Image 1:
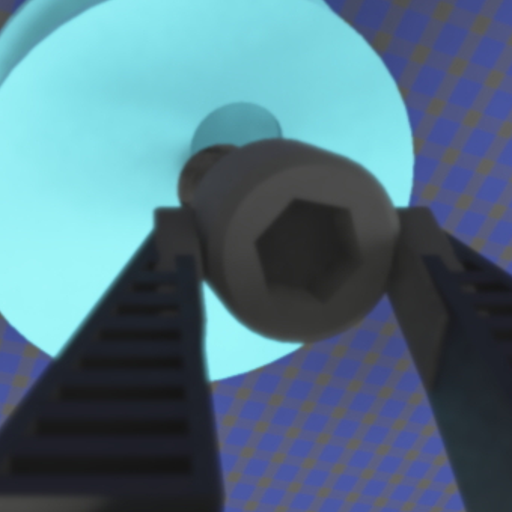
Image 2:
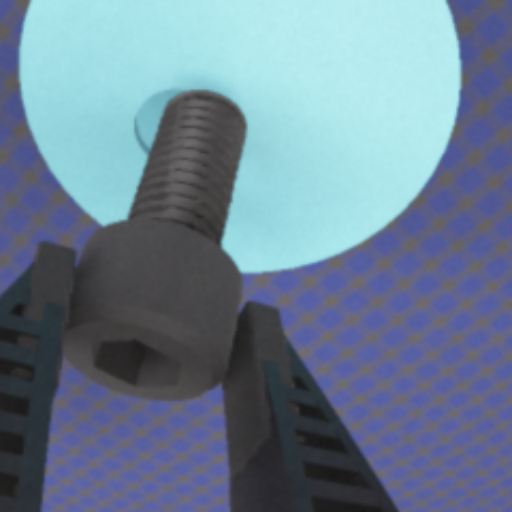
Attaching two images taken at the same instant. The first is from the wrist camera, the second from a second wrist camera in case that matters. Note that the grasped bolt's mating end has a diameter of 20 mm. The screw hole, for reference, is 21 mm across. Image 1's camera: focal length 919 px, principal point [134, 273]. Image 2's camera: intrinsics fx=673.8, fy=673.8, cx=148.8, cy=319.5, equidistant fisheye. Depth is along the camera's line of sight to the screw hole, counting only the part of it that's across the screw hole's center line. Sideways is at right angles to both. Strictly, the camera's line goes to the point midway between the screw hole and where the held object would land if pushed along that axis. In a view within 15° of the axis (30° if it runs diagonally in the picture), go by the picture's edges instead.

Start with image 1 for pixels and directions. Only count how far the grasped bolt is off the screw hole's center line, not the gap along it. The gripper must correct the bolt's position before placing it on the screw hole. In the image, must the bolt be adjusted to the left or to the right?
To the right

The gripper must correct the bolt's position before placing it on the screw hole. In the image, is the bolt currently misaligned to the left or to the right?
To the left

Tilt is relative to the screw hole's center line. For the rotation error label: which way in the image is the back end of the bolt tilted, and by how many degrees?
Right, 8°

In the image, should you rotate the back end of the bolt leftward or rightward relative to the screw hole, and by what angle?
Leftward, 8°

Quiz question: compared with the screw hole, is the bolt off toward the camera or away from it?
Away from it

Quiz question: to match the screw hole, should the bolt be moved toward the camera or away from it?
Toward it

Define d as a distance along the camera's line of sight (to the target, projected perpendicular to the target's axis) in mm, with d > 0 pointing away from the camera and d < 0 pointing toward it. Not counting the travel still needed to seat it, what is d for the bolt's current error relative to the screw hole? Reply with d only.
4.3

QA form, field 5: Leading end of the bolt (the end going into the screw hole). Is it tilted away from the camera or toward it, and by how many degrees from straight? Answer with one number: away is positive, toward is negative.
17°

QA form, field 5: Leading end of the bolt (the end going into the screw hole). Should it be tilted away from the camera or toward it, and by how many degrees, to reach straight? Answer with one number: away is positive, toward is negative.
-17°

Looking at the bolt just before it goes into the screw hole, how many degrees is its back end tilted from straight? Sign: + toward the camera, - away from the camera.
+17°
